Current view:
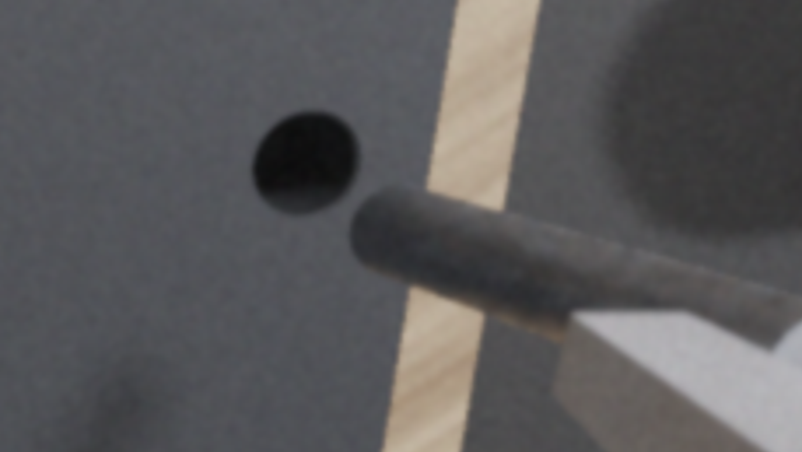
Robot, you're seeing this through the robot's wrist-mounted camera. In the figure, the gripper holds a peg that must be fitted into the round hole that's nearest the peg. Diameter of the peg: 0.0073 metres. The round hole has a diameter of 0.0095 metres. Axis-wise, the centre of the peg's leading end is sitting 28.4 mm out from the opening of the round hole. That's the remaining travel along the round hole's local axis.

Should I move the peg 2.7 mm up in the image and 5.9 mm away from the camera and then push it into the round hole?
Yes. It's already straight, so go ahead.
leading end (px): (395, 229)
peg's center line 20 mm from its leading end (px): (545, 279)
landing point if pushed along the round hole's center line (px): (234, 173)
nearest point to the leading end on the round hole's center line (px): (479, 220)
